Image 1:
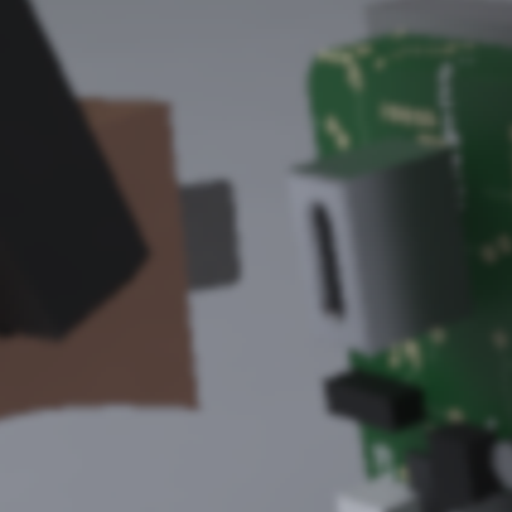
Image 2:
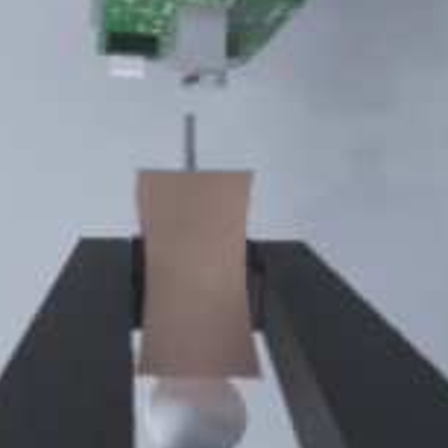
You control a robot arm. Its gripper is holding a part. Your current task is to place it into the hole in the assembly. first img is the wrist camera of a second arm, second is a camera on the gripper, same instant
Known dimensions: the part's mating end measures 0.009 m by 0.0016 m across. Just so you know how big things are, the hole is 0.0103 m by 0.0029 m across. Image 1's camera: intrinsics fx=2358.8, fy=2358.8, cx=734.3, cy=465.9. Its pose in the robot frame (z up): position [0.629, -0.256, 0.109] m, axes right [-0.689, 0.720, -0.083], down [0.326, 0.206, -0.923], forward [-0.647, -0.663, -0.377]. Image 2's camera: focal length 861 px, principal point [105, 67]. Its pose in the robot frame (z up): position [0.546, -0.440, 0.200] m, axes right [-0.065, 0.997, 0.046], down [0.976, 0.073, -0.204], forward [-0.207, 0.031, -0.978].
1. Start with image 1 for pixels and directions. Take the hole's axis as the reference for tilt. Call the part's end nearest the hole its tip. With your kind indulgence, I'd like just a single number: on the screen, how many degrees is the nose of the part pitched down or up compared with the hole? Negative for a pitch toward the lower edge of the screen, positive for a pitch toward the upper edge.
-7°
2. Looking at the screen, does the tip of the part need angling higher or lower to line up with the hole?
Higher
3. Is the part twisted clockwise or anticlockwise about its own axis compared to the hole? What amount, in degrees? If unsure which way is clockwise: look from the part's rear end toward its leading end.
4° anticlockwise
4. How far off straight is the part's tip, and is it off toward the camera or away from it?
5°, away from the camera
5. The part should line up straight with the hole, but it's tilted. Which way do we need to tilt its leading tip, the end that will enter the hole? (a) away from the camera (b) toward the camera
b
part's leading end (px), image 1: [232, 231]
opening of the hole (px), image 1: [325, 263]
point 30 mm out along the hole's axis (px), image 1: [18, 366]
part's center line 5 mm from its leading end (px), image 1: [182, 239]
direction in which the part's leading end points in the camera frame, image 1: [0.66, -0.20, 0.72]
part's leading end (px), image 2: [188, 121]
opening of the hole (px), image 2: [193, 81]
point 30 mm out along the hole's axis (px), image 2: [185, 254]
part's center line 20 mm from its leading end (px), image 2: [190, 240]
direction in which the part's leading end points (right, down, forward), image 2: [0.02, -0.94, 0.34]
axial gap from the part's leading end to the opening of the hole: 7.9 mm
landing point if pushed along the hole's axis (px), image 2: [190, 75]
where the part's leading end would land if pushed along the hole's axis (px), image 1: [308, 207]
